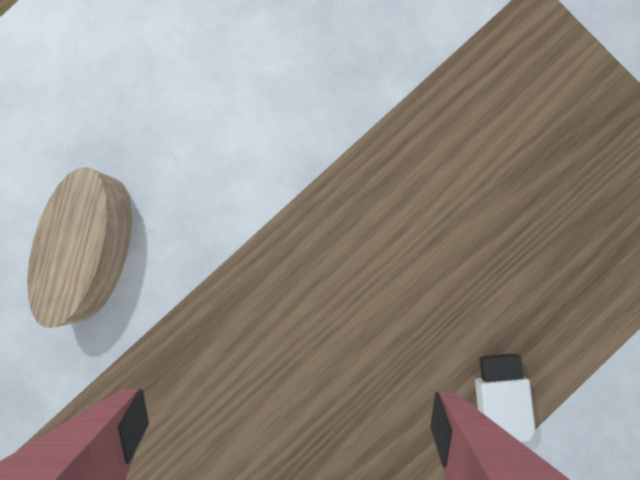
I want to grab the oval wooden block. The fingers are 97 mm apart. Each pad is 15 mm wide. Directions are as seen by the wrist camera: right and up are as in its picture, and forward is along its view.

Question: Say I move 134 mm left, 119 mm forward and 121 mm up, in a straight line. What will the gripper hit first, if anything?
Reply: Nothing
